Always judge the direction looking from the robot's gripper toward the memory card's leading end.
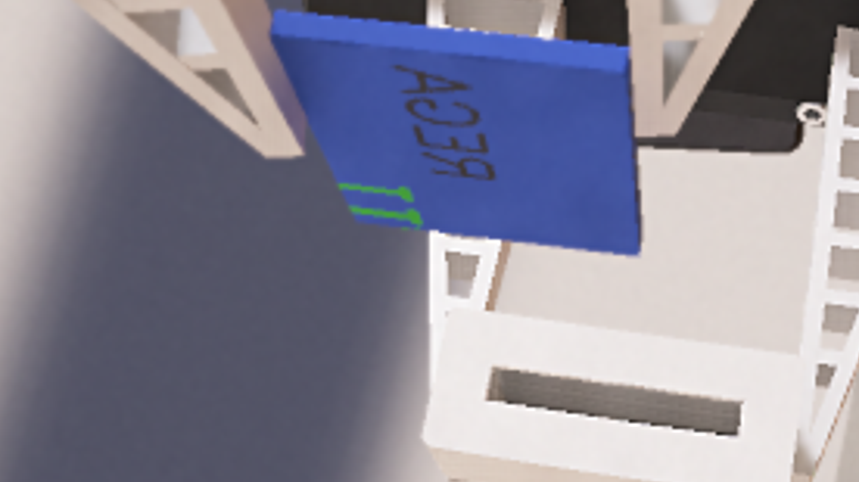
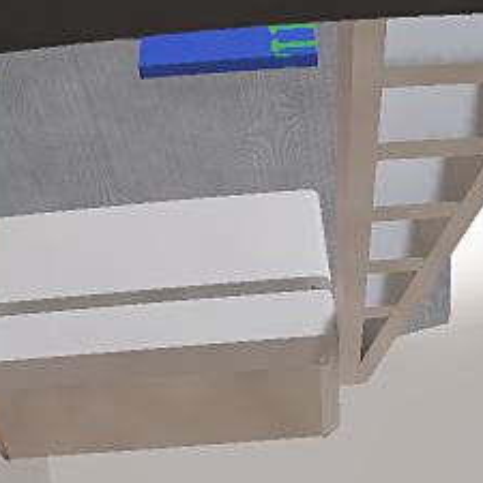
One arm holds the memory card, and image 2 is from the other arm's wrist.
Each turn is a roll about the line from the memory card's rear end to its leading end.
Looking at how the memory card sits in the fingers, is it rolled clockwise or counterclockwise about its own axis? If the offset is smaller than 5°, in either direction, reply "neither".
Clockwise

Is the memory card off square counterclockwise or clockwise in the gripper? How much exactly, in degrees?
11° clockwise

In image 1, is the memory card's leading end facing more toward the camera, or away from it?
Away

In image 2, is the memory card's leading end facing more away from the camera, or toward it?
Toward
